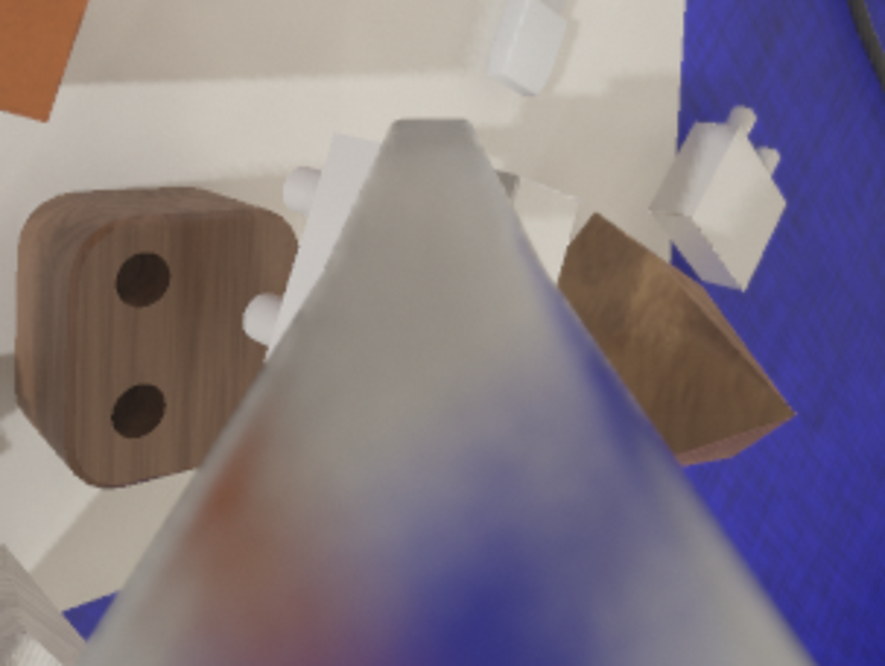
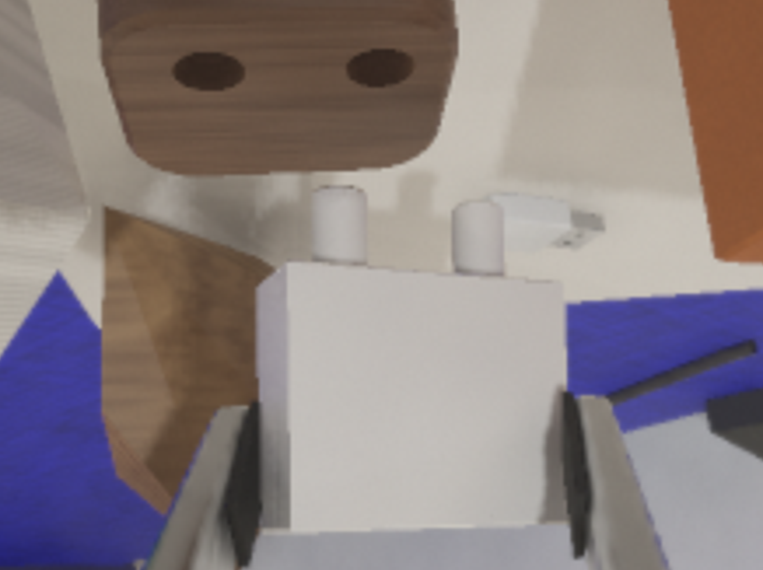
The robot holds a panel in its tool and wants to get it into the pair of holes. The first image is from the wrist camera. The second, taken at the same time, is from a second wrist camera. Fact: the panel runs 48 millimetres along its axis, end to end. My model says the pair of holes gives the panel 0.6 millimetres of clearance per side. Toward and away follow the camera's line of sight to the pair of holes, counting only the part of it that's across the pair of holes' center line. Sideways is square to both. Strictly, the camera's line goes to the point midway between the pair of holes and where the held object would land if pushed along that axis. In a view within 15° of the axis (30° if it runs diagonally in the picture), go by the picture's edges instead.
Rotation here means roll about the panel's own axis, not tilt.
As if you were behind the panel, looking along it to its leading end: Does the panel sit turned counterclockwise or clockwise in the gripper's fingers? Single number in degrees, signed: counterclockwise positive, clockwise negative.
-26
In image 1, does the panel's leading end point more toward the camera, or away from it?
Away
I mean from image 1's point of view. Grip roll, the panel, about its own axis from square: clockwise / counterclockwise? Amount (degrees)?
Clockwise, 26°
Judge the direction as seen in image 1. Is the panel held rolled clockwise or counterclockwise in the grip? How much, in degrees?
Clockwise, 26°
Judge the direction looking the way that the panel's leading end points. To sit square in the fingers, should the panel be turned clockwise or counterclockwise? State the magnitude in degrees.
Counterclockwise, 26°
